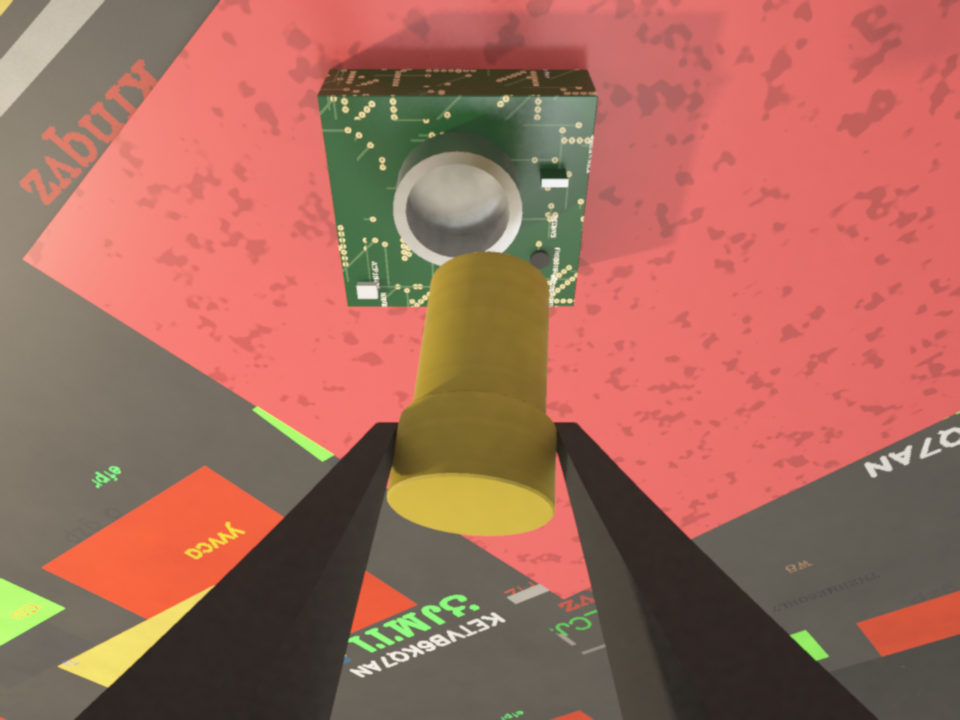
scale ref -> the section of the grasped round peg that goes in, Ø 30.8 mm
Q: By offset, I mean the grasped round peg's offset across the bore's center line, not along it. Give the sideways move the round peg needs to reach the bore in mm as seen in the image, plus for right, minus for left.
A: -8.9 mm
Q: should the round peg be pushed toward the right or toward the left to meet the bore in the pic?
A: toward the left
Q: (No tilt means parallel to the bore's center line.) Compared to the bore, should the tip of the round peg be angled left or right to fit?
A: Left.
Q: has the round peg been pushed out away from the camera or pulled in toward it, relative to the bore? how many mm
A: pushed out away from the camera, 1.9 mm
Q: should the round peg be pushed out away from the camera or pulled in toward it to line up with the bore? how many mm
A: pulled in toward the camera, 1.9 mm
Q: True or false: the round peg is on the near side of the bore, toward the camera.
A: False
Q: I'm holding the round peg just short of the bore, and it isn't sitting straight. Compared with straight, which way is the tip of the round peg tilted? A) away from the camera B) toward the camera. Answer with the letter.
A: B
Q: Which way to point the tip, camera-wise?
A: Away from the camera.
